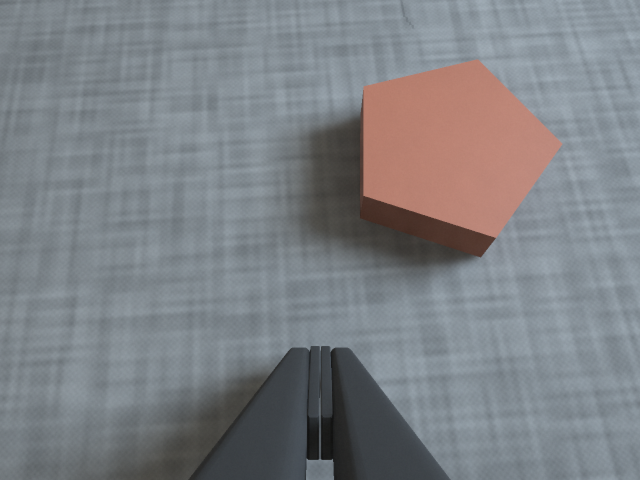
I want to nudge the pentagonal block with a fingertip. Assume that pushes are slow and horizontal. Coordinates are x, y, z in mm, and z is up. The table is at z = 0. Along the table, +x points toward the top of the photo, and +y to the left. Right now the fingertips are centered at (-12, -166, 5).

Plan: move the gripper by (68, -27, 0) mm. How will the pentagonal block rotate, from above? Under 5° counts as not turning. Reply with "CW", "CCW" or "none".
CW
